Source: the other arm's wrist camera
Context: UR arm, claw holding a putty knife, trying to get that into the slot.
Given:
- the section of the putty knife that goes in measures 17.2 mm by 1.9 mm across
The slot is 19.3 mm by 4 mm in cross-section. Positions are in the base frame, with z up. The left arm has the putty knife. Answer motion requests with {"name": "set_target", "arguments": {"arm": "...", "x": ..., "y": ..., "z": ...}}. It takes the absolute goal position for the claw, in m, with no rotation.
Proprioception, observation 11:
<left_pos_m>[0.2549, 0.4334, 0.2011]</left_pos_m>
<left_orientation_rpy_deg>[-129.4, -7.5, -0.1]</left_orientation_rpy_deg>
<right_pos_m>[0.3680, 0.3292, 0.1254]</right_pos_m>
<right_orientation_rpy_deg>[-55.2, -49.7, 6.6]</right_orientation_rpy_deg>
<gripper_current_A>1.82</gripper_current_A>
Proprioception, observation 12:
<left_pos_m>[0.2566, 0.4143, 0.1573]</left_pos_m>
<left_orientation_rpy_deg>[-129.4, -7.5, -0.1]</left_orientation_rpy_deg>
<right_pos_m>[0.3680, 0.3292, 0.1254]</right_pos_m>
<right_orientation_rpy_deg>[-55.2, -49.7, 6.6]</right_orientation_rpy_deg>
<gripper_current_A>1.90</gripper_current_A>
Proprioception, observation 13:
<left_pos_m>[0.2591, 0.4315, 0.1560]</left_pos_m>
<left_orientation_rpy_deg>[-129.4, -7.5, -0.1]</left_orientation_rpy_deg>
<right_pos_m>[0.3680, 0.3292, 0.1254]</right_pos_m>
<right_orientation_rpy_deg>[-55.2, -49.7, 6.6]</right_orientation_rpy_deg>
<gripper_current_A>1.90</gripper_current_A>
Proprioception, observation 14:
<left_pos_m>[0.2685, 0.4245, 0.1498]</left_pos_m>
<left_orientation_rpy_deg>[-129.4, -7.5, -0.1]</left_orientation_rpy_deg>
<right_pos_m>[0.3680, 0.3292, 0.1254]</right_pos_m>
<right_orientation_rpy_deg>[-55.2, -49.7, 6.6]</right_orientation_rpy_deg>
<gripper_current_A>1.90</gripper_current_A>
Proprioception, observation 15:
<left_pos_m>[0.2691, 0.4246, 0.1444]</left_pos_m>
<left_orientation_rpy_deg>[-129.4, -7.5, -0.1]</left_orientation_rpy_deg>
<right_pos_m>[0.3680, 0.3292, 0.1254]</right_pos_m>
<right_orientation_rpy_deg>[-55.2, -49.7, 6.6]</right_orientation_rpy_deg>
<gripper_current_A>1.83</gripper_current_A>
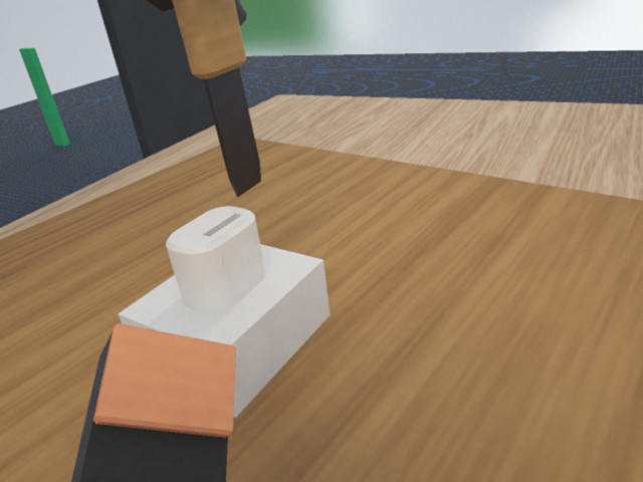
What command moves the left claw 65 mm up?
{"name": "set_target", "arguments": {"arm": "left", "x": 0.2691, "y": 0.4246, "z": 0.2094}}
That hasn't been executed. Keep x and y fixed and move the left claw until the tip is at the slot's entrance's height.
{"name": "set_target", "arguments": {"arm": "left", "x": 0.2691, "y": 0.4246, "z": 0.1341}}
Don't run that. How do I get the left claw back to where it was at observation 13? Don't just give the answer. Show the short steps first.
Now at [0.2691, 0.4246, 0.1444]
Move by [-0.0100, 0.0069, 0.0116]
x: 0.2691 - 0.0100 = 0.2591
y: 0.4246 + 0.0069 = 0.4315
z: 0.1444 + 0.0116 = 0.1560
Answer: {"name": "set_target", "arguments": {"arm": "left", "x": 0.2591, "y": 0.4315, "z": 0.1560}}
